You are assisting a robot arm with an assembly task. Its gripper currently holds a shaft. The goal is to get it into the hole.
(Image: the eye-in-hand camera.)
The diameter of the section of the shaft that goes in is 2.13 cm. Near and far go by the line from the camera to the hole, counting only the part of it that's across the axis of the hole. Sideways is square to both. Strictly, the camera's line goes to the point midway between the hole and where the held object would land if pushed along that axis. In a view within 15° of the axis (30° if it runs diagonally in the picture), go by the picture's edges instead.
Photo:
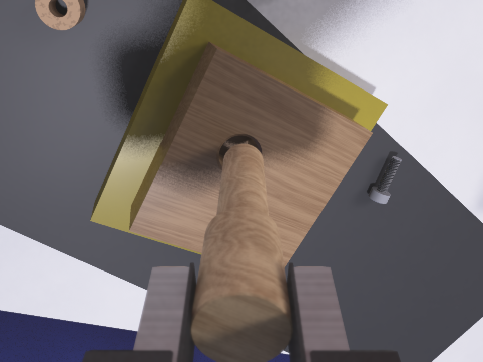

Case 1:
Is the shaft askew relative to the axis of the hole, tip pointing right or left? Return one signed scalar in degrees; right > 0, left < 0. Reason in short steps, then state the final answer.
Tip at x=243, y=162
50 mm back along its center line: x=242, y=212
If it were straight, that would be at x=269, y=210
The difference has a component of 24.4 px left
At about 2.41 px/mm, that's 24.4 / 2.41 = 10.1 mm
Its rear end leans asin(10.1 / 50) = 12° that way, so its tip points right
=> 12
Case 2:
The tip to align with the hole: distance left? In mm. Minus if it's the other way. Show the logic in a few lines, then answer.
Tip at x=243, y=162, hole at x=239, y=155
Gap along the axis ≈ 9.3 mm
Pushed straight in, it lands at x=239, y=155
Its miss has a component of 0.1 px right
Scale that way ≈ 1.82 px/mm
Offset = 0.1 / 1.82 = 0.1 mm
=> 0.1
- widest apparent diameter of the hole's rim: 41 px
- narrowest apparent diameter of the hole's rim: 37 px
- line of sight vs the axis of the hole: 26°
